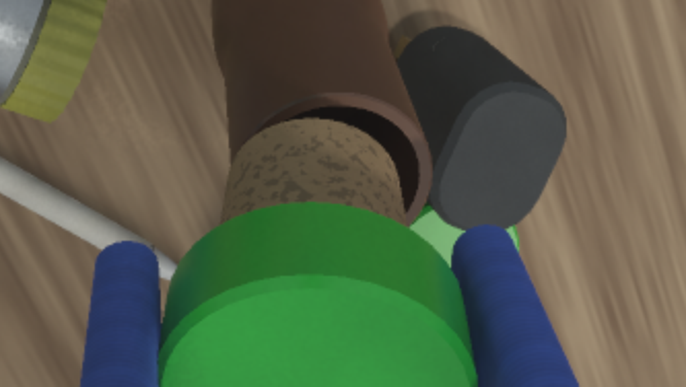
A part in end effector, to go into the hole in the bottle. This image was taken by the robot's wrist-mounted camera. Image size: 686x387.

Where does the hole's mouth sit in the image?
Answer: (333, 181)
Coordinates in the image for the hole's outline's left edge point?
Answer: (247, 198)
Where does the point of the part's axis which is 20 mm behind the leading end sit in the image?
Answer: (313, 294)
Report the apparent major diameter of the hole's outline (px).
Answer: 175 px
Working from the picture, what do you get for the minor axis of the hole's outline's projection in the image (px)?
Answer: 145 px
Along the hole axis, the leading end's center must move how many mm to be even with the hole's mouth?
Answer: 8.7 mm
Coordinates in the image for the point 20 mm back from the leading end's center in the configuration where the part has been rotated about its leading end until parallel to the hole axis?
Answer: (331, 284)
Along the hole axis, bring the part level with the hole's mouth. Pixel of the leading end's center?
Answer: (306, 152)
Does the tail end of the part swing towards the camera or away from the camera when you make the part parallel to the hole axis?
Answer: Towards
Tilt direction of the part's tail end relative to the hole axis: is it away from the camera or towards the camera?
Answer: Away
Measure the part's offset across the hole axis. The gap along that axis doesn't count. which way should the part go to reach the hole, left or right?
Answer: right
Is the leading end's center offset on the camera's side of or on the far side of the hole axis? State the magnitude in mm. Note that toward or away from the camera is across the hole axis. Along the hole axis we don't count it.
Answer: Camera's side, 6.2 mm
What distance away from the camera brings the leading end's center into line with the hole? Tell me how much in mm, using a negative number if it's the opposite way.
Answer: 6.2
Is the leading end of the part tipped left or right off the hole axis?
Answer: Right
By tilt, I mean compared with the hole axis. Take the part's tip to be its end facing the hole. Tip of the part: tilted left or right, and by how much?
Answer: Right by 7°
